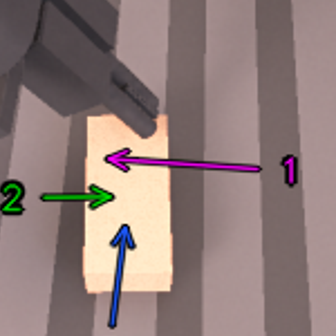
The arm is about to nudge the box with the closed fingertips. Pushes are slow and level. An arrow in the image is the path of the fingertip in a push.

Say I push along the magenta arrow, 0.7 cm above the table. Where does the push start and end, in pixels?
From [258, 169] to [109, 158]

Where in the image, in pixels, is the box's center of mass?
[127, 201]

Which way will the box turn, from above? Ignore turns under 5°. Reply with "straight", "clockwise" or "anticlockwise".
anticlockwise
